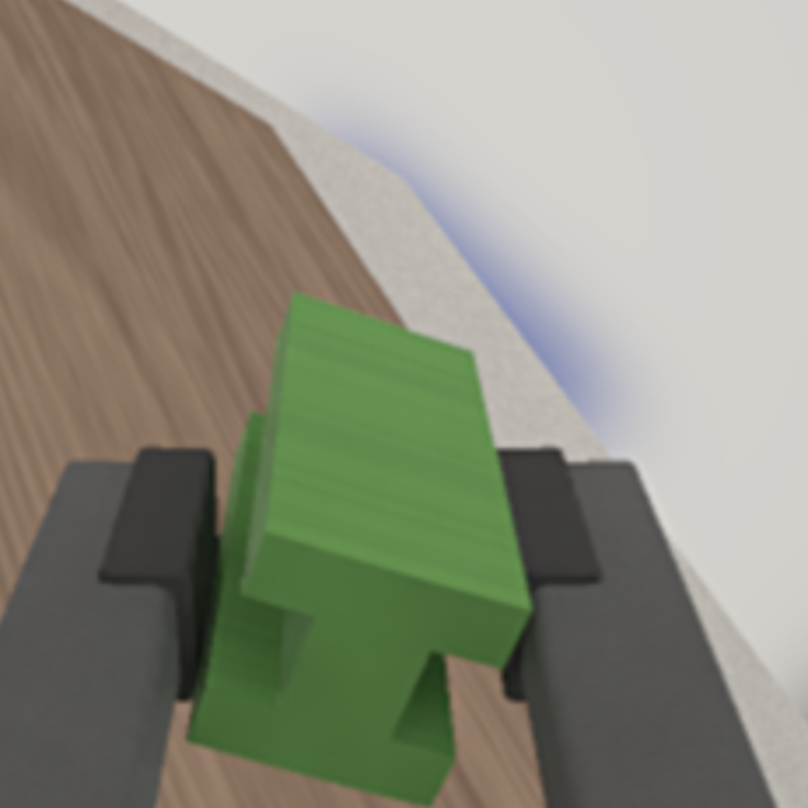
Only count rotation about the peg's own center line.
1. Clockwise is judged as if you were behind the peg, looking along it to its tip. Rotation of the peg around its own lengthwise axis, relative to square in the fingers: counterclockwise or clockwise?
clockwise

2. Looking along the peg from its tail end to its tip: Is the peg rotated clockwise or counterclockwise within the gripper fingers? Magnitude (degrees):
20° clockwise

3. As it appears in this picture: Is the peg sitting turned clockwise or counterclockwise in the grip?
clockwise

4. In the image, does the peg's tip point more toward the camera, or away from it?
away
